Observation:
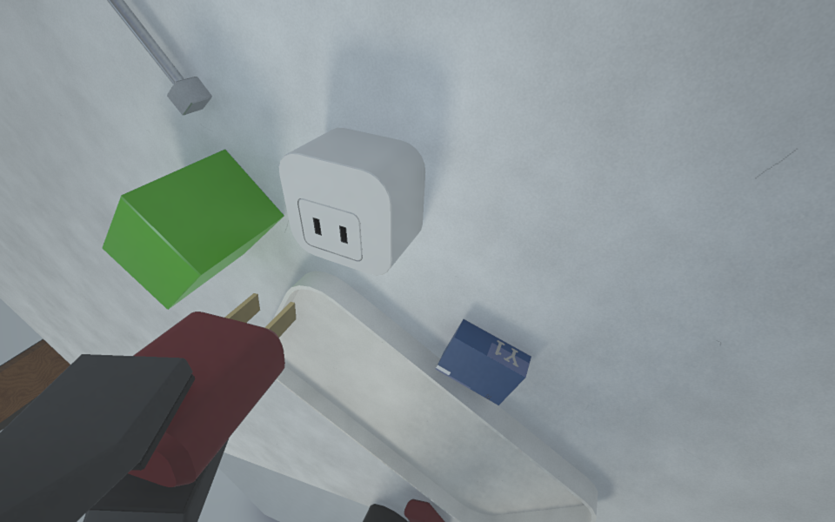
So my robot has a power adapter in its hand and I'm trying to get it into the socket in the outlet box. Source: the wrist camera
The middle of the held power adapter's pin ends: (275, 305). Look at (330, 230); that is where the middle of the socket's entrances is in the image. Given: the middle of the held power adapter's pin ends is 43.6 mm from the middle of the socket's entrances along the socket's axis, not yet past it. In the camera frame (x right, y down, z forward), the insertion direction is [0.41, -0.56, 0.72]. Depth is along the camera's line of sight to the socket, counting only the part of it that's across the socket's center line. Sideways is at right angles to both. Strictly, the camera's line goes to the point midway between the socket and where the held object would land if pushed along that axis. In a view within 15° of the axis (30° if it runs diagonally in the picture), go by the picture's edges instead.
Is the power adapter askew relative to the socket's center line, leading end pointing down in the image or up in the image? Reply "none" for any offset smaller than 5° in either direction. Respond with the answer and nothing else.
none
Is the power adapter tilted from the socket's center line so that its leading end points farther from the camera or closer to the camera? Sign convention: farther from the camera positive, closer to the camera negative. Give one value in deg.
14
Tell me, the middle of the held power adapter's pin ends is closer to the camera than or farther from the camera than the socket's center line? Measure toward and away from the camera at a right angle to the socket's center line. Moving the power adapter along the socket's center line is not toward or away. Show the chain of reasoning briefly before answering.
Leading end at (275, 305), socket at (330, 230)
Gap along the axis ≈ 43.6 mm
Pushed straight in, it lands at (350, 234)
Its miss has a component of 12.3 px closer to the camera
Scale that way ≈ 1.65 px/mm
Offset = 12.3 / 1.65 = 7.5 mm
=> Closer
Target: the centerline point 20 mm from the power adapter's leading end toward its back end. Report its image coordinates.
(233, 345)
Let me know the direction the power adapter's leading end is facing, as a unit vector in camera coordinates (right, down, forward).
[0.24, -0.44, 0.86]
